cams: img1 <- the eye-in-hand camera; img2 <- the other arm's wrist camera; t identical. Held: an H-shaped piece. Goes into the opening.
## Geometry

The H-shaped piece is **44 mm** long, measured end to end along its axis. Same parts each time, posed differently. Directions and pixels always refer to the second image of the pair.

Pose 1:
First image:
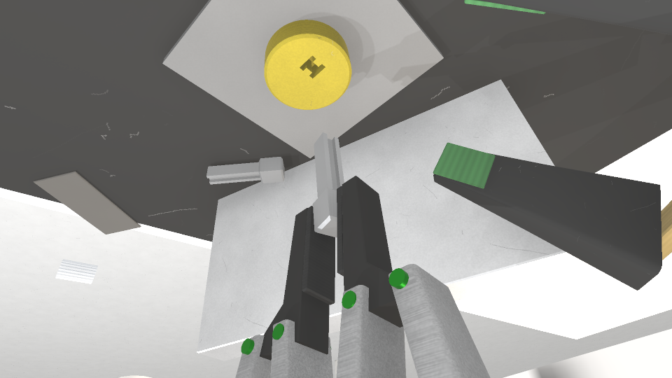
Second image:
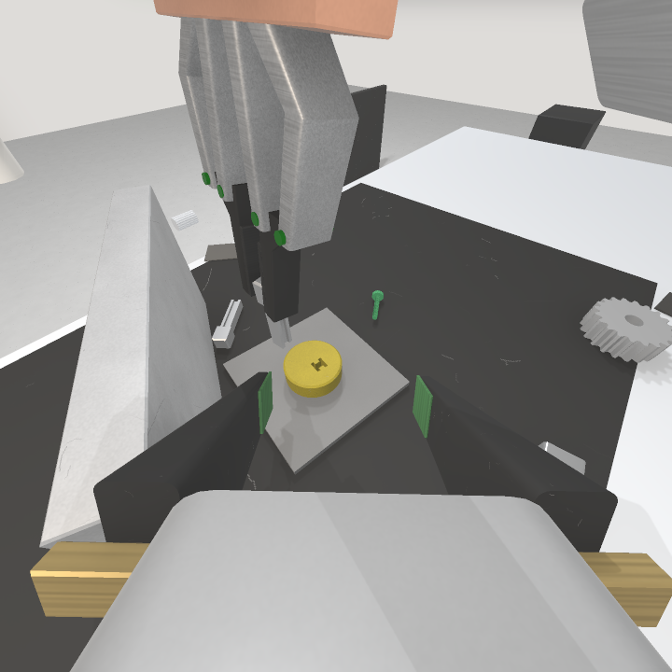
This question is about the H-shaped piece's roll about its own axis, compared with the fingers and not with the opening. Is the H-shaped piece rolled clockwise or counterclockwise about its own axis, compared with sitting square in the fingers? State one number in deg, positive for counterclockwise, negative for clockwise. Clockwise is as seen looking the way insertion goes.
15
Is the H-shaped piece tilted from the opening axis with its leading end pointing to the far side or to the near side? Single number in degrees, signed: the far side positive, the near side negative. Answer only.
0
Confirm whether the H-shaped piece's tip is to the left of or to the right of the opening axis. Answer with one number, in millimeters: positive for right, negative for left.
-19.4
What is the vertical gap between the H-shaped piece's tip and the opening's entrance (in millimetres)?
25.4 mm

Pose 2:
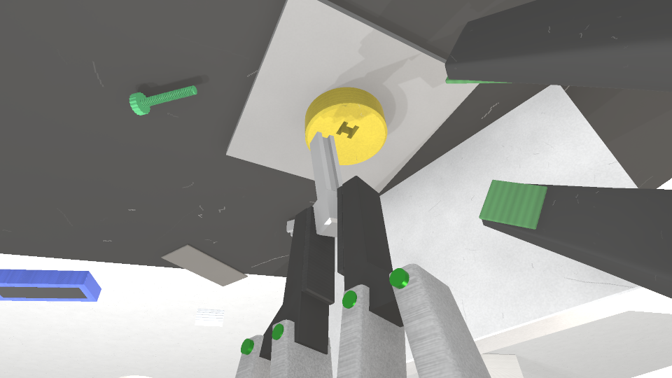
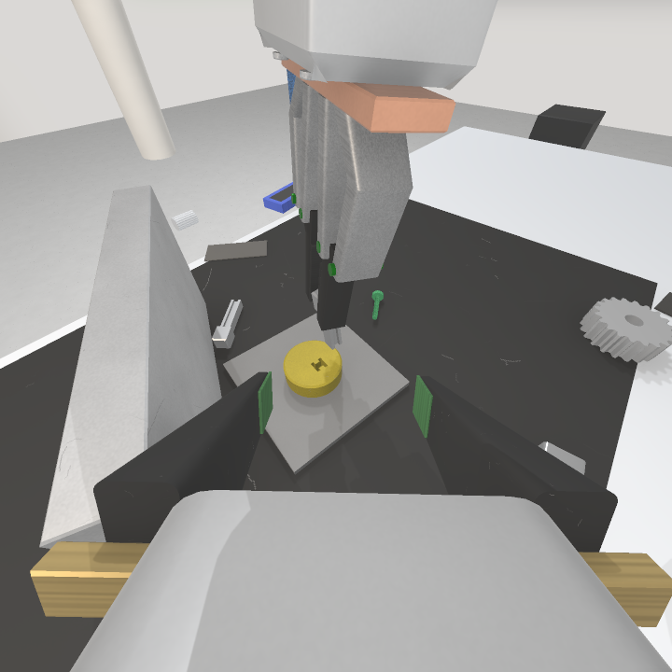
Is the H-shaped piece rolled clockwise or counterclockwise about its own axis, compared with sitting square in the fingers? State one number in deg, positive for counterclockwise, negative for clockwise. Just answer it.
19
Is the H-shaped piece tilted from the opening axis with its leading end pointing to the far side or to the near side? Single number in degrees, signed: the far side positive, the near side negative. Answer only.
3
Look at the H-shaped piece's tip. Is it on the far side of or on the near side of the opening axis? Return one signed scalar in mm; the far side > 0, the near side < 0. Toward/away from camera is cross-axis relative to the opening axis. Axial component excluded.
8.2
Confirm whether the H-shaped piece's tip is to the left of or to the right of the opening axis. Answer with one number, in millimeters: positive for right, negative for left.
9.8
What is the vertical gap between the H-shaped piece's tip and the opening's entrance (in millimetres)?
11.0 mm

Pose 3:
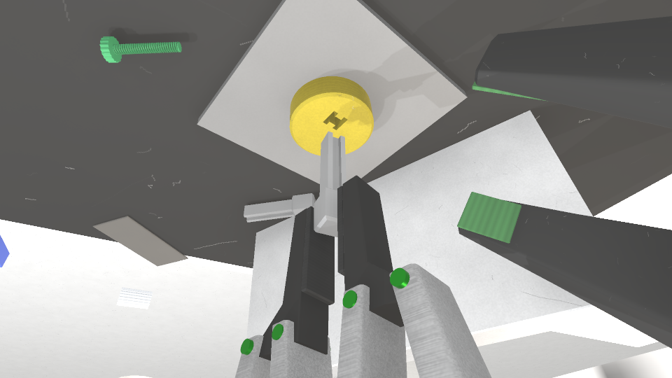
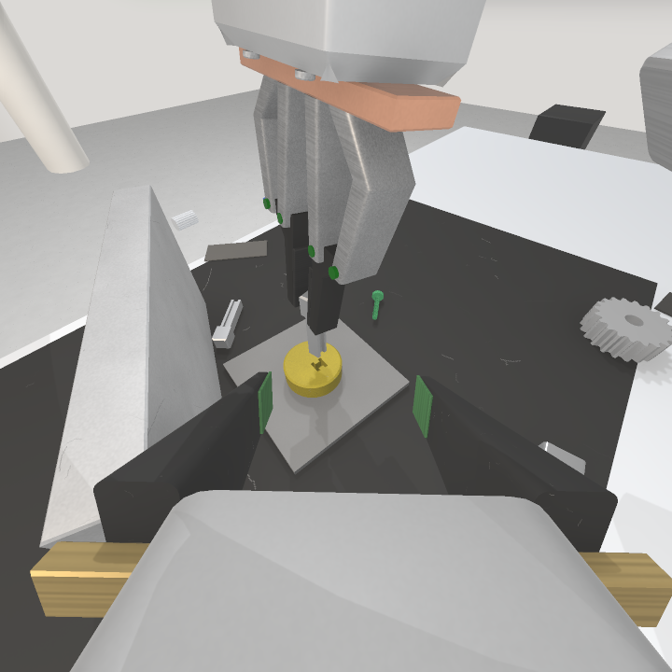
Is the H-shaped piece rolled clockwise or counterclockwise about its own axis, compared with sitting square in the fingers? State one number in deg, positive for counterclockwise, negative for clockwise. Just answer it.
22
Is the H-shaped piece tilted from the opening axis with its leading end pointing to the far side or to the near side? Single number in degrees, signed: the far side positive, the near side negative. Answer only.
-3
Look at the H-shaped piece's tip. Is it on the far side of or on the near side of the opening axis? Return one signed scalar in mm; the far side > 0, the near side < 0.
1.8
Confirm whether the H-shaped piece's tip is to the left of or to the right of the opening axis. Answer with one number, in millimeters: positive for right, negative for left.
-0.1
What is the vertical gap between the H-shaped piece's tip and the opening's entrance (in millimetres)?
11.4 mm

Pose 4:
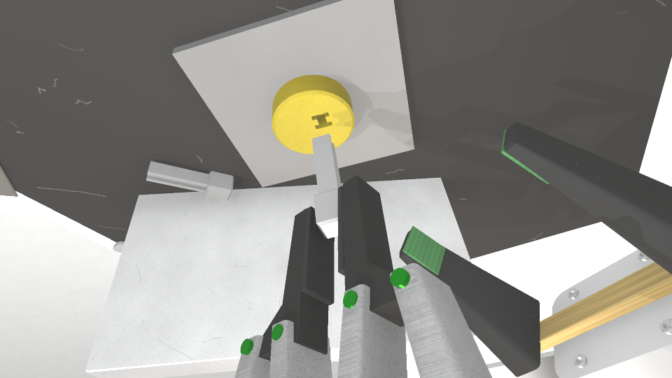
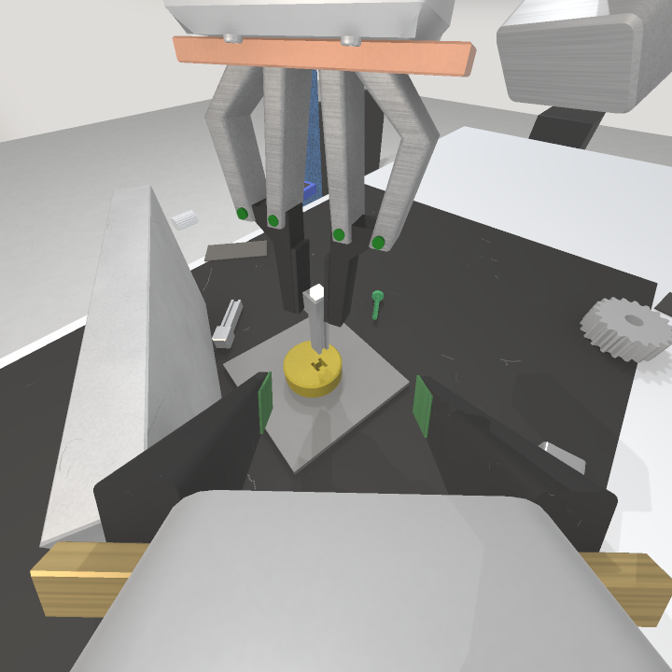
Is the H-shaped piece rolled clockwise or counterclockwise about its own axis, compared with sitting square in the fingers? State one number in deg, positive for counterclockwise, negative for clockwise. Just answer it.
-26
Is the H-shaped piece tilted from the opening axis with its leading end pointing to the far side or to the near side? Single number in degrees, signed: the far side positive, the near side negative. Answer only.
1
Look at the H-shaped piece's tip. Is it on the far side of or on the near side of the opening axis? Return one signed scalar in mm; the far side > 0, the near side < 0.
1.1
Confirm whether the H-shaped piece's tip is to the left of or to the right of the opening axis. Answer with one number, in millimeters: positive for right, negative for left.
1.5
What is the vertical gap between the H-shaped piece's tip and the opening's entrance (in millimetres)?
15.8 mm

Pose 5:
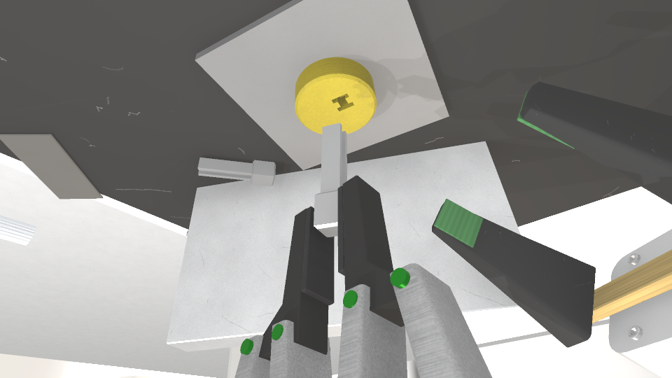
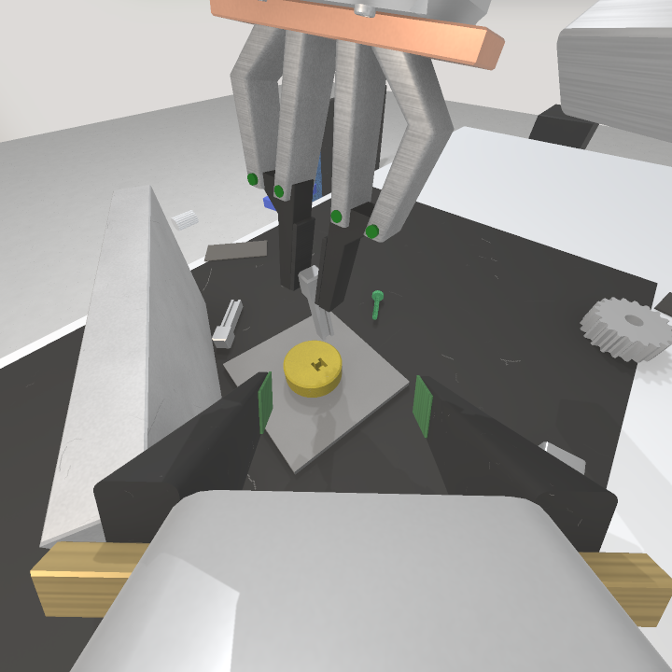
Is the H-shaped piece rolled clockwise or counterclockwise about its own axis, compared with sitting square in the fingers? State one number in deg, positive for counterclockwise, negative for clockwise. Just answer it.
-20
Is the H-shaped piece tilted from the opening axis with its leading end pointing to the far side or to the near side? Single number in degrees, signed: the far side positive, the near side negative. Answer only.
-3
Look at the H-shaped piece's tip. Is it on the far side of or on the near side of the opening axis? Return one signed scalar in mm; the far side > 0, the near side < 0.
5.5
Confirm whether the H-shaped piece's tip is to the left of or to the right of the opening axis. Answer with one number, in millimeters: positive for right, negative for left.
5.2
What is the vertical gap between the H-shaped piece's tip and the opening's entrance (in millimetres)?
22.5 mm
